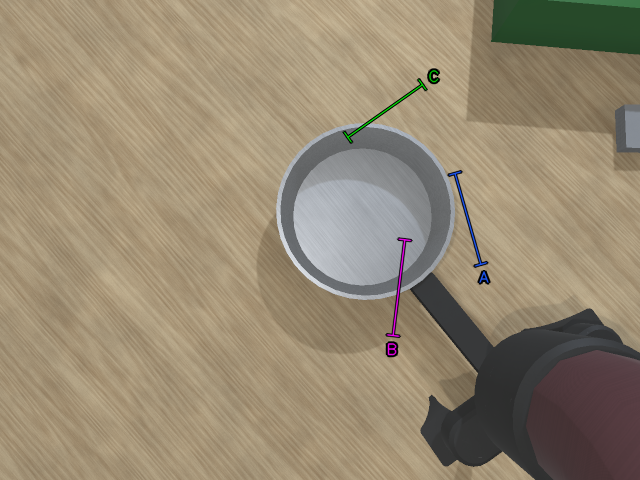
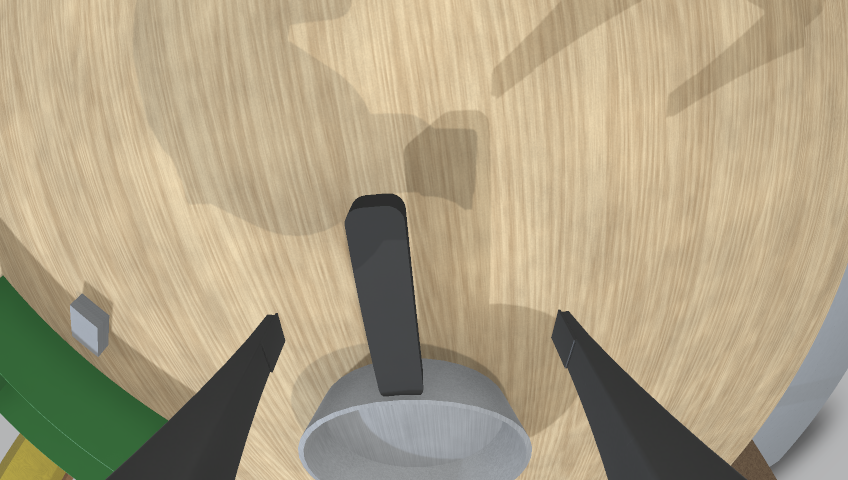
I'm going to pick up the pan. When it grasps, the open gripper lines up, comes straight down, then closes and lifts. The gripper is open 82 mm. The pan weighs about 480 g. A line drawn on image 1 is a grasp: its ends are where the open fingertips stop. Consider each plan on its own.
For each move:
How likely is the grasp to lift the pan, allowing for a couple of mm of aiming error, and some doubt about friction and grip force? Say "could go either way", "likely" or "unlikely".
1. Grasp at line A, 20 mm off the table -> unlikely
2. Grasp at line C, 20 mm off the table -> unlikely
